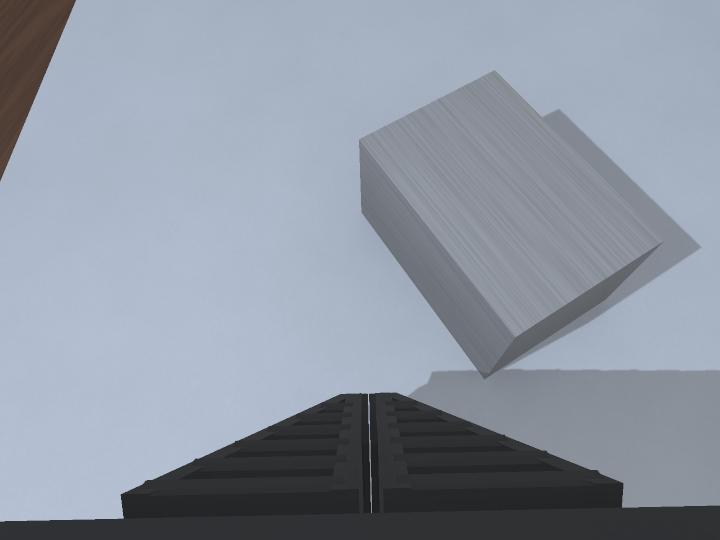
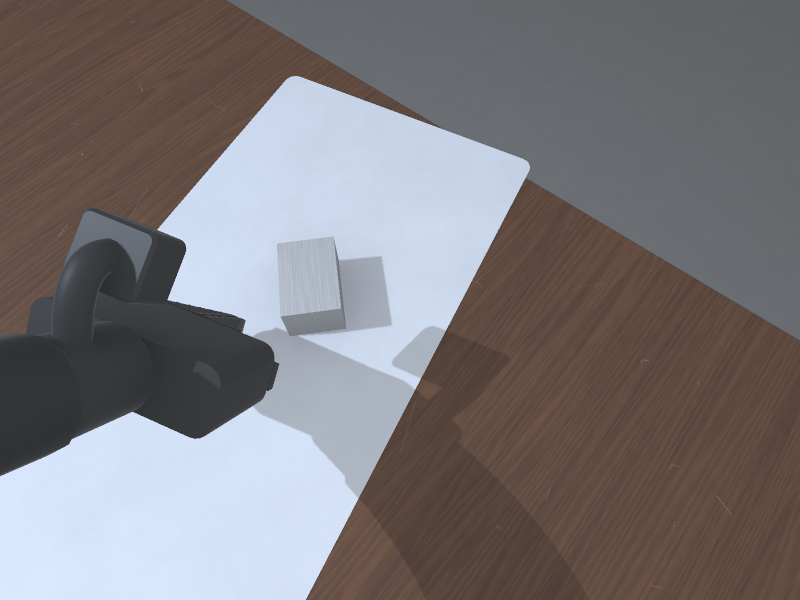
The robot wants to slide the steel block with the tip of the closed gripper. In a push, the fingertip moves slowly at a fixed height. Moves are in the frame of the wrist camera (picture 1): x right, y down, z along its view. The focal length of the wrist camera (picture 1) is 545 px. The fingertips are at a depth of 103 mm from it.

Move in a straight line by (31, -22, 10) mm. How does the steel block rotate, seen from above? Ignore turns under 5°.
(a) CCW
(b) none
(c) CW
a

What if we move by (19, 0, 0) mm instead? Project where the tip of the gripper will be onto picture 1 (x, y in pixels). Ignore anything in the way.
(471, 428)

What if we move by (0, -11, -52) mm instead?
(379, 469)

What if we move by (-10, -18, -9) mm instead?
(310, 339)

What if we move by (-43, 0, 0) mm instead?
(141, 428)
